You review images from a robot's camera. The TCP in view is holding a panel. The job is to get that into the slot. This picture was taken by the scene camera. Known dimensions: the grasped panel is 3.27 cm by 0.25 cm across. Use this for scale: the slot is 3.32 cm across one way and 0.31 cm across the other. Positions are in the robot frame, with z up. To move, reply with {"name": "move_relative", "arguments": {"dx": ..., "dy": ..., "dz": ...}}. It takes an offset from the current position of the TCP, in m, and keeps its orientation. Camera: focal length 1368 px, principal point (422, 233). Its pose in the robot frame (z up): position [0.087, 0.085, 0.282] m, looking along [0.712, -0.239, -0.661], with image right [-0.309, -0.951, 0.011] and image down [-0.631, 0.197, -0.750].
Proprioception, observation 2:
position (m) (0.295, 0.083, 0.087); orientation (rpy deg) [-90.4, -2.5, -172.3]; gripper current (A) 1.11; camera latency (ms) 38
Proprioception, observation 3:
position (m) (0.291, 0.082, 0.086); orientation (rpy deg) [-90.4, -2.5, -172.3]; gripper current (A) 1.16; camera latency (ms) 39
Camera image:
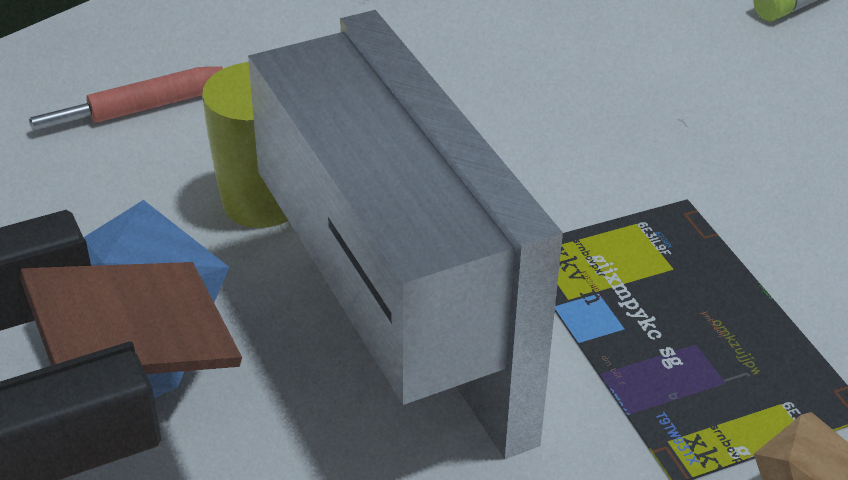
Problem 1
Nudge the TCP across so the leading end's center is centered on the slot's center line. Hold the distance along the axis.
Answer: {"name": "move_relative", "arguments": {"dx": -0.005, "dy": -0.001, "dz": 0.005}}
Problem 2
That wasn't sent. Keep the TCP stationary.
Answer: {"name": "move_relative", "arguments": {"dx": 0.000, "dy": 0.000, "dz": 0.000}}
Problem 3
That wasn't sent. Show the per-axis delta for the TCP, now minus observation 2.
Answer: (-0.004, -0.001, -0.001)
